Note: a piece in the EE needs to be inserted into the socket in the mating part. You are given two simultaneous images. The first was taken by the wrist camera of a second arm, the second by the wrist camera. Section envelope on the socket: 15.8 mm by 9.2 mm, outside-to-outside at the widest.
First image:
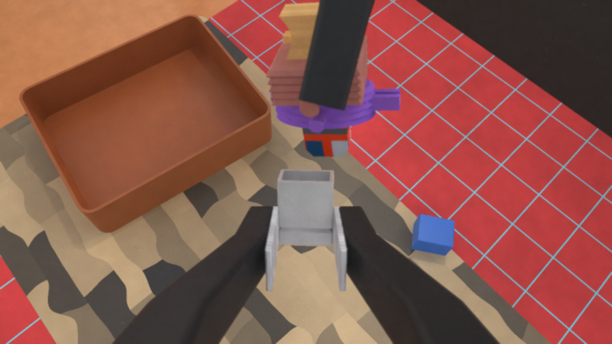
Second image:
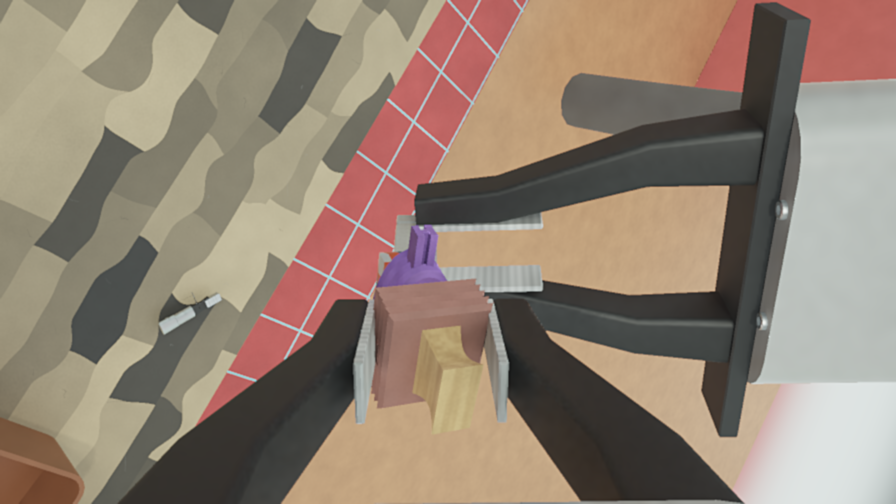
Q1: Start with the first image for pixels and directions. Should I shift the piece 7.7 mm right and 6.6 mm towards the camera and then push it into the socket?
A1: Not yet. That move goes the wrong way. Swing the piece's rear end 6° right and 19° away from the camera, pivoting on its tip. Twist it 7° counterclockwise, as seen from its rear end. Shift the piece 7.7 mm left and 6.6 mm towards the camera. Then guide it straight in.
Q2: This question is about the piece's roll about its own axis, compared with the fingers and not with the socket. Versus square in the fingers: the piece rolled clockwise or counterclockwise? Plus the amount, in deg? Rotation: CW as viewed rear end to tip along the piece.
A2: Clockwise, 8°
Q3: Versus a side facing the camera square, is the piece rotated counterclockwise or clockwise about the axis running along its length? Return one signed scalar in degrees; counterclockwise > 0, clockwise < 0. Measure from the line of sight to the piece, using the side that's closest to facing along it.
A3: -12
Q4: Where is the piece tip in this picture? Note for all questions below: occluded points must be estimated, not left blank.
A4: (329, 151)
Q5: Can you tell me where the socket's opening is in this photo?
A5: (306, 175)
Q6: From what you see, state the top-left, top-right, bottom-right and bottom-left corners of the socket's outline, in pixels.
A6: (284, 170), (330, 171), (329, 181), (280, 180)
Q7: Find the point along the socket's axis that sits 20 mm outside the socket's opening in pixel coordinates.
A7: (305, 116)
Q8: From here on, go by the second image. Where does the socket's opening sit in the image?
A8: (415, 280)
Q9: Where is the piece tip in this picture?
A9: (388, 268)
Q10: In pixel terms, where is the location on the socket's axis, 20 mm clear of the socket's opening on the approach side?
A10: (414, 322)
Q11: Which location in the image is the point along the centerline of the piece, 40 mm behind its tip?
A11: (441, 369)
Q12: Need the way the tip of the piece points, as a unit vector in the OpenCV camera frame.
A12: [-0.35, -0.53, 0.77]
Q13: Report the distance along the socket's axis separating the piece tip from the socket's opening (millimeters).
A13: 6.3 mm
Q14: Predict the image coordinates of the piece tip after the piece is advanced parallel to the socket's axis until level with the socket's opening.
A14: (389, 256)
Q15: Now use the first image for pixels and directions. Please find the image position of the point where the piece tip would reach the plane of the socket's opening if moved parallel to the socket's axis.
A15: (329, 169)
